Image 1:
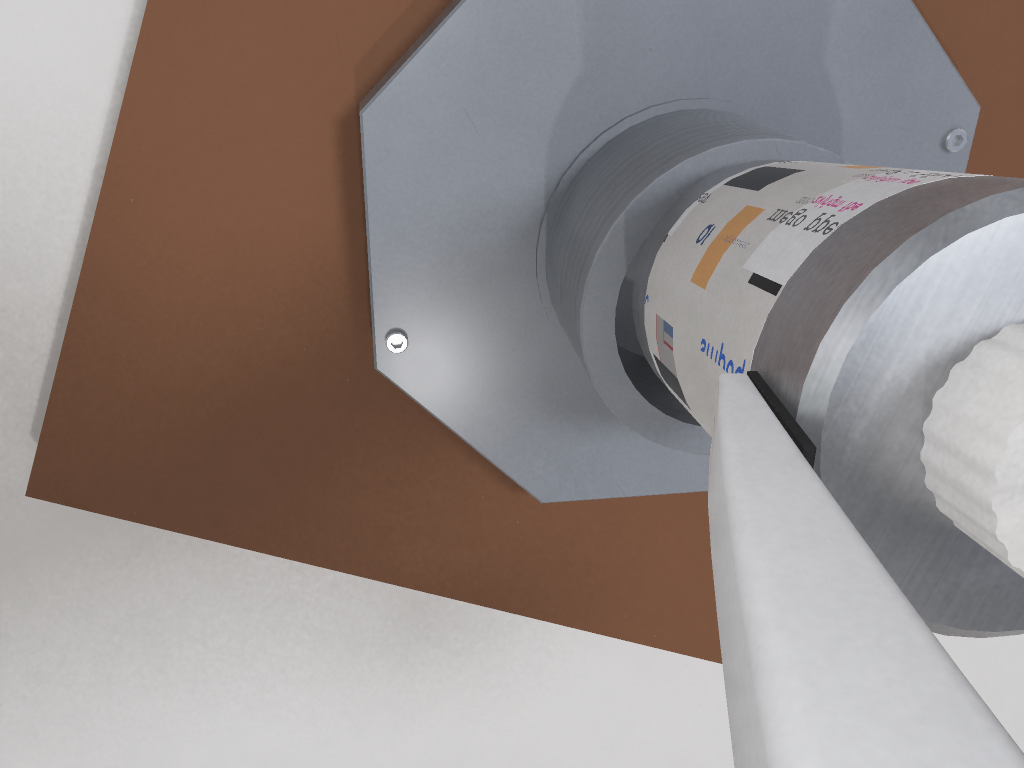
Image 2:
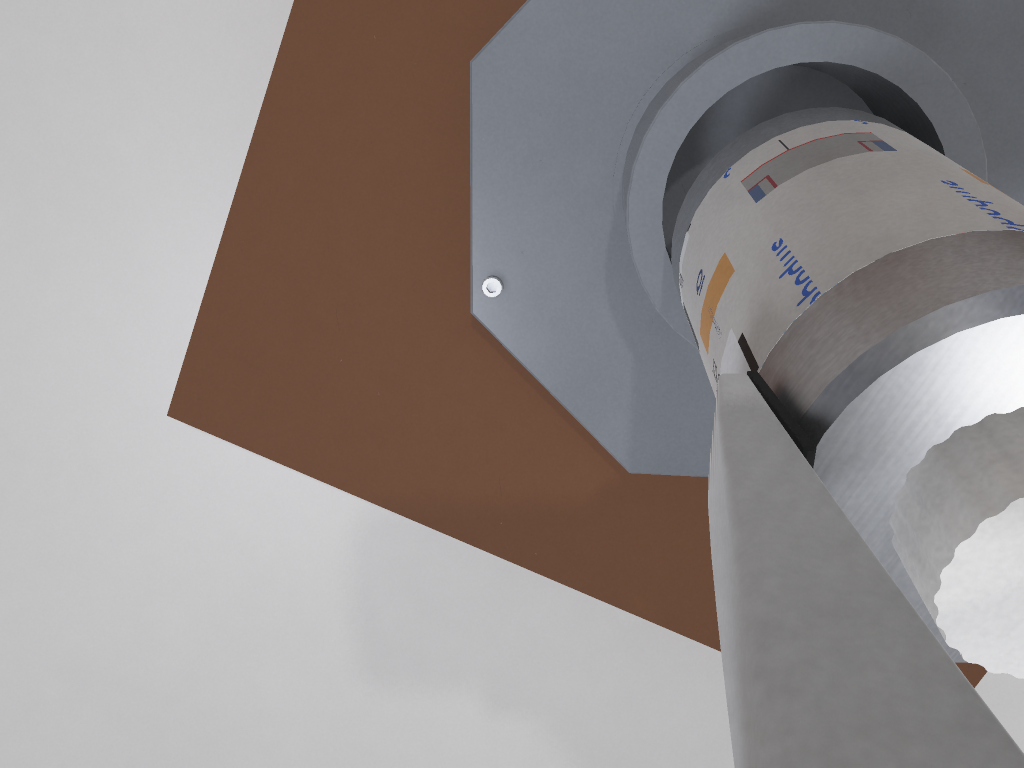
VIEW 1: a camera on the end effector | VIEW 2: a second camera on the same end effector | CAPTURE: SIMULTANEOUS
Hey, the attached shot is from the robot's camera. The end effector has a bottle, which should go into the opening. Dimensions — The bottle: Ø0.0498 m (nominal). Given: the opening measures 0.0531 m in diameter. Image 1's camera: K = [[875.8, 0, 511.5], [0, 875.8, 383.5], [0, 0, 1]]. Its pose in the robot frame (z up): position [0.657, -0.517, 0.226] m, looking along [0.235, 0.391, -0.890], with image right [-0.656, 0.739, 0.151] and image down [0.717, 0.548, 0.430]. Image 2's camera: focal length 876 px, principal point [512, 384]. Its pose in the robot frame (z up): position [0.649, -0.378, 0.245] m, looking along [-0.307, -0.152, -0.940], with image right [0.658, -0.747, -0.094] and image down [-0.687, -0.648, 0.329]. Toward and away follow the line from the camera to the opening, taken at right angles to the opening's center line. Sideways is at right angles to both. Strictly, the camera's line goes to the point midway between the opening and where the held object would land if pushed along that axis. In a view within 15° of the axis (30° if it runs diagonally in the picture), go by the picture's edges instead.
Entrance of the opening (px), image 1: [744, 310]
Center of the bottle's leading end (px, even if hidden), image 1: [758, 293]
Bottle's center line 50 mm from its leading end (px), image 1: [885, 357]
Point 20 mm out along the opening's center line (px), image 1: [788, 350]
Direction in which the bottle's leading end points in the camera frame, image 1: [-0.08, -0.27, 0.96]
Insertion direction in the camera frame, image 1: [-0.15, -0.43, 0.89]
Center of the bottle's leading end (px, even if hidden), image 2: [803, 241]
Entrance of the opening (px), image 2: [803, 210]
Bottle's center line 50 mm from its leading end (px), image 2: [900, 365]
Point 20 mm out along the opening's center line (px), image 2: [828, 226]
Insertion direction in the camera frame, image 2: [0.09, -0.33, 0.94]
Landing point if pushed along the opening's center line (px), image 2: [798, 237]
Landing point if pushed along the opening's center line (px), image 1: [749, 285]
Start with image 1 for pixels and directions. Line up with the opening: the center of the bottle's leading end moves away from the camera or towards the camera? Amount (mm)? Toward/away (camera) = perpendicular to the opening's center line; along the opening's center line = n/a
Away, 3.1 mm
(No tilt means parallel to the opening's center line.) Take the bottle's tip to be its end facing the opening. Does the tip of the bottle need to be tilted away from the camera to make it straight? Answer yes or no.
no
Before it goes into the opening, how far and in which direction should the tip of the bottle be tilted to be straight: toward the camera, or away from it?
9° toward the camera
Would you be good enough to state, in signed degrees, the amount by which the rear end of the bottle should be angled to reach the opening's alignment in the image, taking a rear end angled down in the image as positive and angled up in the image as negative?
+5°
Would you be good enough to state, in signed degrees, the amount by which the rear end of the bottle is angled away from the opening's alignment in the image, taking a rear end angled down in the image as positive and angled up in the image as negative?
-5°
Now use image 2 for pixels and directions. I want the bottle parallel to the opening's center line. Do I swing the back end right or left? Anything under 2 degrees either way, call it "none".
Left
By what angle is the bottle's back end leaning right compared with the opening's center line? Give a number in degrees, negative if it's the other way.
4
